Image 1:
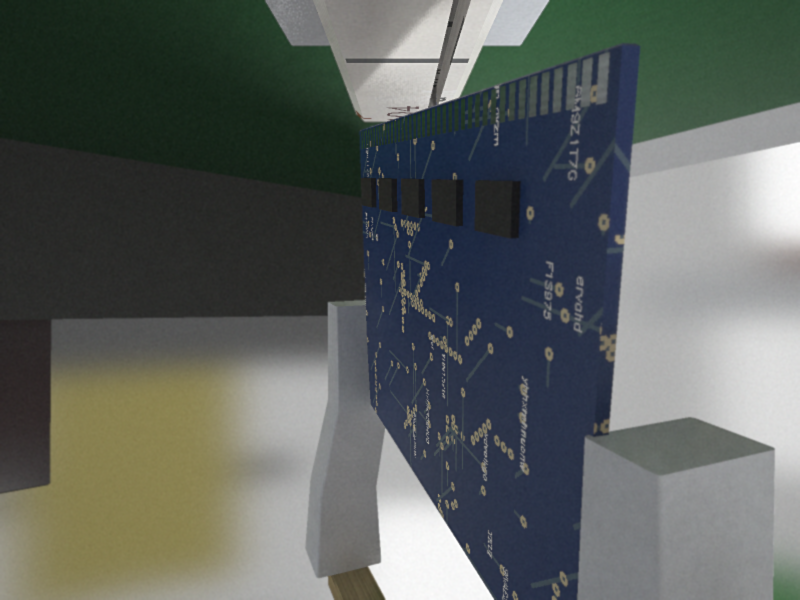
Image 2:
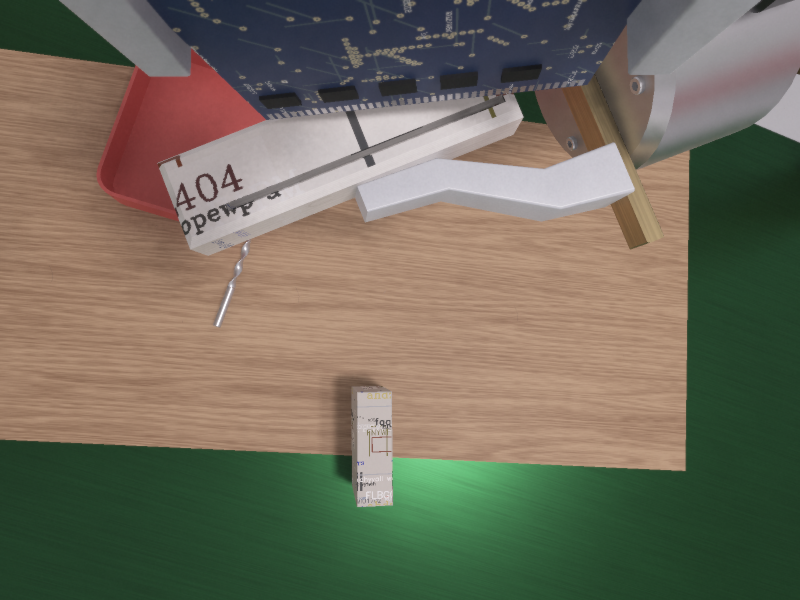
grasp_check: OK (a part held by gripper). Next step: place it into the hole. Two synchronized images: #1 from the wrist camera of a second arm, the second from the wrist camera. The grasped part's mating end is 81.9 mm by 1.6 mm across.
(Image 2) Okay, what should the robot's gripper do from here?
Tilt the part's tail end 5.2° to the right and 2.9° away from the viewer, pivoting on its leading end. Roll it 17.7° anticlockwise, as seen from its tail end. Shift the part 16 mm to the left and 9 mm toward the viewer. Then slide it straight in.
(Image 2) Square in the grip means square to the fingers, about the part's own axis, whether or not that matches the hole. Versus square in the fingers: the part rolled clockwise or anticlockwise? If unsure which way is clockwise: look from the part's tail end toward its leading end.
anticlockwise
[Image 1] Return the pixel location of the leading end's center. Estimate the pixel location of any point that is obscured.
x=431, y=108
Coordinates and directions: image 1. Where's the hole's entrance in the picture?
x=445, y=61
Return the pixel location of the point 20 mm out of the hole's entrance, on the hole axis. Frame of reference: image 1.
x=444, y=177
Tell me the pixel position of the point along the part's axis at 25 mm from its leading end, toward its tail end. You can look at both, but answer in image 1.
x=431, y=277
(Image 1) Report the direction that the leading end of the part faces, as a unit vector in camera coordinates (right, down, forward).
[-0.02, -0.97, -0.24]
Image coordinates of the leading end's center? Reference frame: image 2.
x=422, y=100
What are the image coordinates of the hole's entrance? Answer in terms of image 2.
x=365, y=152
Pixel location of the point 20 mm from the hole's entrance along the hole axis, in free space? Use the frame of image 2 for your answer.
x=359, y=125
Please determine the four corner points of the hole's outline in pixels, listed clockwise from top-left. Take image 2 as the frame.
x=229, y=202, x=498, y=95, x=501, y=103, x=232, y=210
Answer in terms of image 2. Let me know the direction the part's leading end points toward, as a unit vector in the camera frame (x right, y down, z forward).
[0.09, -0.01, 1.00]
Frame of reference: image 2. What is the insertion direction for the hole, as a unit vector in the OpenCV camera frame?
[0.01, 0.05, 1.00]
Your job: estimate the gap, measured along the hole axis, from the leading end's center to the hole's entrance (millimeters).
12
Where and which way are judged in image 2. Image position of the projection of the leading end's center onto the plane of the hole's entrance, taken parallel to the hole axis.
x=420, y=118
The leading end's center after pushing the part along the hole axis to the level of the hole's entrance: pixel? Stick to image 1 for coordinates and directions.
x=431, y=22
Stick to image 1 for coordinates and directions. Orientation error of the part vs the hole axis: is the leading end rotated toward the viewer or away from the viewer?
toward
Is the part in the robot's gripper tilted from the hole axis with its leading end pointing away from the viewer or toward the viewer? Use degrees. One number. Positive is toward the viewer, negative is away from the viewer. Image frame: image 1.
+5.9
